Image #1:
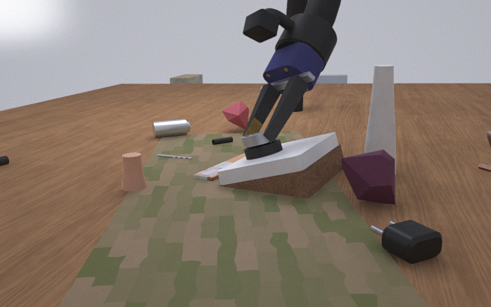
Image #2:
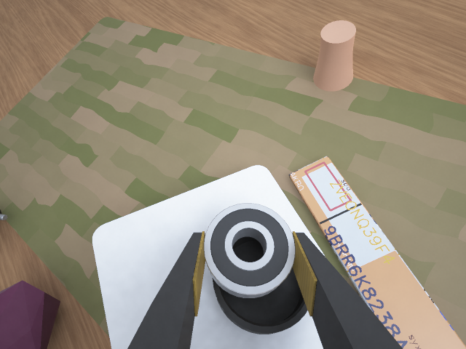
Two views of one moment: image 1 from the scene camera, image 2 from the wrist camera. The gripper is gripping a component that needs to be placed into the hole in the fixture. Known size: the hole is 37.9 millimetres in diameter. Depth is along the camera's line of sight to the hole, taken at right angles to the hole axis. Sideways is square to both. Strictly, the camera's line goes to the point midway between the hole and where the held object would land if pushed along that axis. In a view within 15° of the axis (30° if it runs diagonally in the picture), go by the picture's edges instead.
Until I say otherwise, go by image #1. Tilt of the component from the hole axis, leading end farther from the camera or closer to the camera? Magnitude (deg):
1° closer

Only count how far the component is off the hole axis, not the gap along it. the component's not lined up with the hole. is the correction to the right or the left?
to the right

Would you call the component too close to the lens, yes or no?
Yes
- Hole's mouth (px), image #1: (261, 144)
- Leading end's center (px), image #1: (259, 143)
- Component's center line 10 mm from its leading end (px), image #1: (257, 135)
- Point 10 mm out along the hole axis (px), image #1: (259, 136)
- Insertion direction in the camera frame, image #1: [0.27, 0.95, 0.12]
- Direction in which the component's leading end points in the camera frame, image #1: [0.24, 0.96, 0.10]
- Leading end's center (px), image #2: (247, 252)
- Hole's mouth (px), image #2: (263, 273)
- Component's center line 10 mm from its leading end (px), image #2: (249, 245)
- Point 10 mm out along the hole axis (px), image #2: (266, 267)
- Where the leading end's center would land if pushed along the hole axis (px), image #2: (247, 254)
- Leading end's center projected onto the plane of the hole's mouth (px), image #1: (259, 146)
